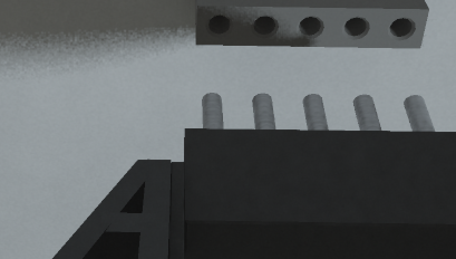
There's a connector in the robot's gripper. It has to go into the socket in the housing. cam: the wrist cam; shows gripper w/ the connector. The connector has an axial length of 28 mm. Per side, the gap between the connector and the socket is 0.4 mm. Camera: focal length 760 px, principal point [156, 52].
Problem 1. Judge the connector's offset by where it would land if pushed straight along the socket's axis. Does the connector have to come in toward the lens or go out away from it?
in
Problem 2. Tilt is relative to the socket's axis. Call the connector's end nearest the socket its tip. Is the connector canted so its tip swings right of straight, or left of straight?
Right
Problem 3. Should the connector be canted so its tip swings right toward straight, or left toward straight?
Left
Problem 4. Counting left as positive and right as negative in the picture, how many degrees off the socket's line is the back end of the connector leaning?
2°
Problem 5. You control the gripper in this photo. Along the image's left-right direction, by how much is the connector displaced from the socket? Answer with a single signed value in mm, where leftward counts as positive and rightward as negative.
+2.5 mm
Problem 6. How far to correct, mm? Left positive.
-2.5 mm
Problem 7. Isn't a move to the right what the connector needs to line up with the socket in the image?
Yes
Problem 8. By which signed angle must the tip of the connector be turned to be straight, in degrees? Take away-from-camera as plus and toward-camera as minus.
+6°
